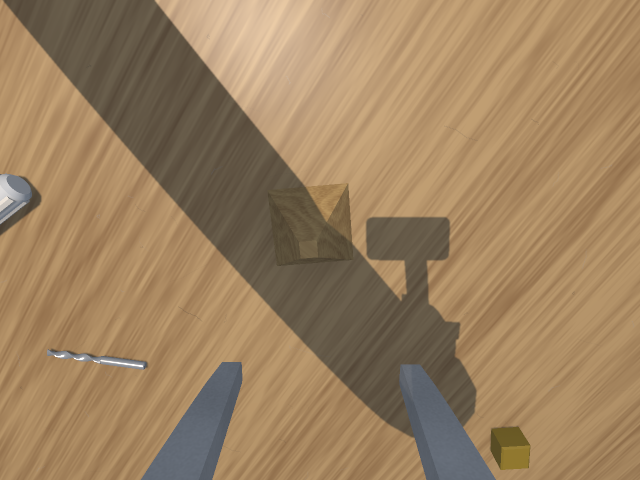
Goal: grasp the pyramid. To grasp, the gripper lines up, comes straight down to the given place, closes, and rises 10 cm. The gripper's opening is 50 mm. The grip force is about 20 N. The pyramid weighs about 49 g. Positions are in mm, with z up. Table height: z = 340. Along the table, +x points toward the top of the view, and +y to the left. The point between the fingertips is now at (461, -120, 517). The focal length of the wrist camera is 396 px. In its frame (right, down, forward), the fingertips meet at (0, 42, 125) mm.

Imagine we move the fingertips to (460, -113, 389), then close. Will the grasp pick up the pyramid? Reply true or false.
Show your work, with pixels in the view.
Open fingertips: (270, 249) and (349, 250)
Their height above the table: 49 mm
Way in: clear.
The fingers overlap it by 9 mm from their tips.
Width at the pads: 18 mm
Once gripped, the pads press on it about 25° from head-on.
Weight: about 49 g
Center of mass: (310, 232), 4 mm horizontally from the middle of where it's gripped
The pads can hold that.
Answer: true

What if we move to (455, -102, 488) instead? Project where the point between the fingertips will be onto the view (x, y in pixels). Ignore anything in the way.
(275, 340)

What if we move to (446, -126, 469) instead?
(333, 337)
